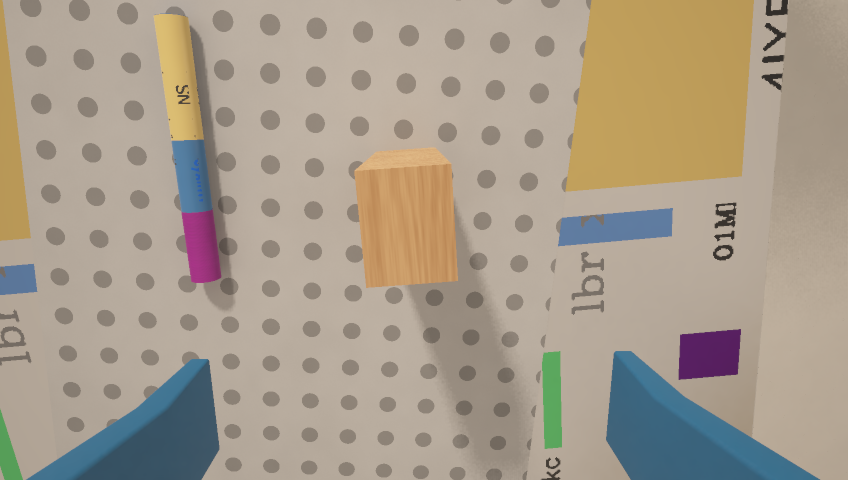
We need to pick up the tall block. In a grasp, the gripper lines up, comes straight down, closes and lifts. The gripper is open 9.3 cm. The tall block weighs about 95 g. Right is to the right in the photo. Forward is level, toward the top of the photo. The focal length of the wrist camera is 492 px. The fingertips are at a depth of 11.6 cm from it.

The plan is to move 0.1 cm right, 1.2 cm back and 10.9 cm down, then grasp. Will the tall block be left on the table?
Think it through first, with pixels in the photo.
Open fingertips: (312, 294) and (516, 291)
Their height above the table: 7.0 cm
Way in: clear.
Between the pads: nothing. They close 0.6 cm to the side of it.
Answer: Yes

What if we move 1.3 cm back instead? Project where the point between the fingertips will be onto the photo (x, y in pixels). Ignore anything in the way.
(415, 450)

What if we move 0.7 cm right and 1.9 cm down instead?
(438, 361)

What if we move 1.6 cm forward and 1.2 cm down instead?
(413, 319)

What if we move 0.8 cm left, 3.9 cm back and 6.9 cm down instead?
(393, 391)

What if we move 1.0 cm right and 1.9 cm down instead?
(450, 361)

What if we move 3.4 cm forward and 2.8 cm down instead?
(412, 234)

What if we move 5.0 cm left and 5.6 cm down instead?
(266, 313)
